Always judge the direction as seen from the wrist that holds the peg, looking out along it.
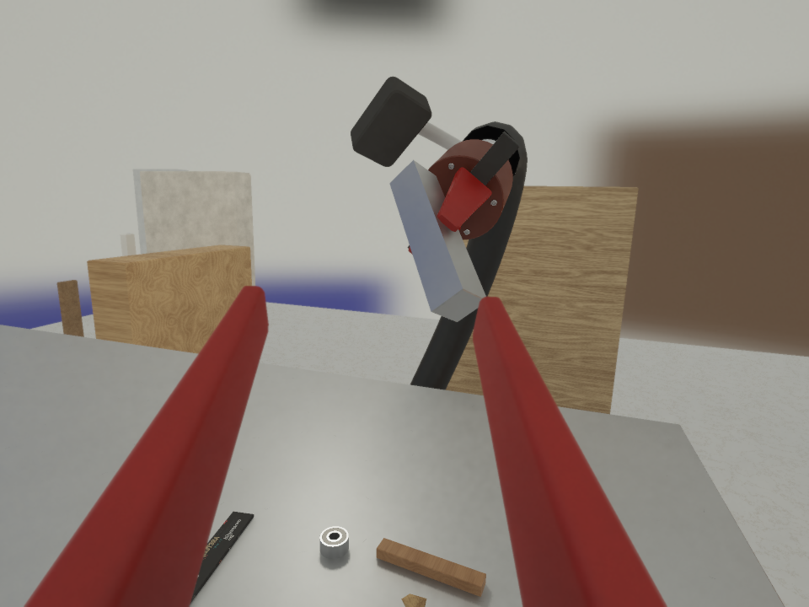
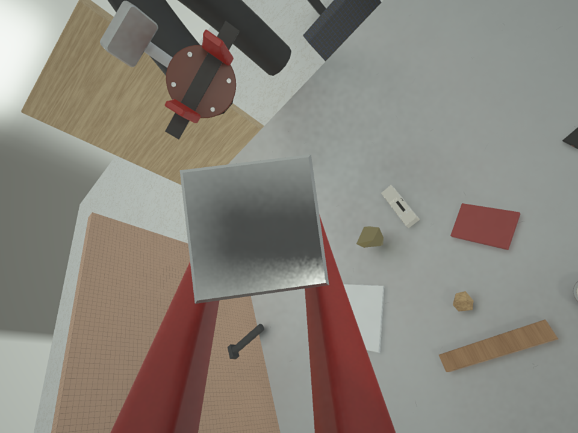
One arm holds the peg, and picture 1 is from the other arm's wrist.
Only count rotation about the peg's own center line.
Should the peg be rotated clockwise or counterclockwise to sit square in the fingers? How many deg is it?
10 deg clockwise
